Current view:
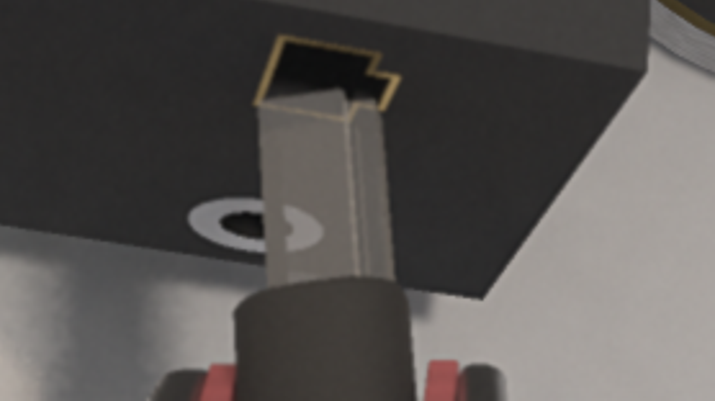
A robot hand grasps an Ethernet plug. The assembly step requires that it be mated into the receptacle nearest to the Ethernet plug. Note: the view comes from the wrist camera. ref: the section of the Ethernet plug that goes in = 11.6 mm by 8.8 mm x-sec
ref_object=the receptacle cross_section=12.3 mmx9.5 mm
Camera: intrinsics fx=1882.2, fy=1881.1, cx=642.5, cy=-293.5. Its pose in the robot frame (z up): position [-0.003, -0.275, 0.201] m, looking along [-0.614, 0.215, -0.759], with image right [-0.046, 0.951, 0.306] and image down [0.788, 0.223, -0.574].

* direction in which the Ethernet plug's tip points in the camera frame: [-0.15, -0.86, 0.49]
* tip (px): x=310, y=115
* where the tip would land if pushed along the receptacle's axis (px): x=316, y=80
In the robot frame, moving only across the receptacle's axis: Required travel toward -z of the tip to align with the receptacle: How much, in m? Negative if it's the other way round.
0.000
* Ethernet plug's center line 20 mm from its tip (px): x=326, y=367
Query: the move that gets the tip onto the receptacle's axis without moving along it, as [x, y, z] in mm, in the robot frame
[0.0, 0.0, 0.2]
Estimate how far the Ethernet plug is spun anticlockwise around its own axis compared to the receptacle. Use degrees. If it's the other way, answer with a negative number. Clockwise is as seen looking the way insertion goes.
18
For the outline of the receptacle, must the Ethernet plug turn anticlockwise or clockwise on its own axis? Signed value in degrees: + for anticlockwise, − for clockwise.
-18
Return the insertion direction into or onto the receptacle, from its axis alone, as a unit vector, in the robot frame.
[-1.00, 0.00, 0.00]
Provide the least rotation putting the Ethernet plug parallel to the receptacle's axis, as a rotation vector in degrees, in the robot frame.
[0, -5, -13]
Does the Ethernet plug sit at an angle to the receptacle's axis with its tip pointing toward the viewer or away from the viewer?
toward
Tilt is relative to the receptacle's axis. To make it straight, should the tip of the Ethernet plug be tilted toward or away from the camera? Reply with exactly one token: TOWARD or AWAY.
AWAY
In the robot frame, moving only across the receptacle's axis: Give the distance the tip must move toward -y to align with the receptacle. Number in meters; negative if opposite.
0.000
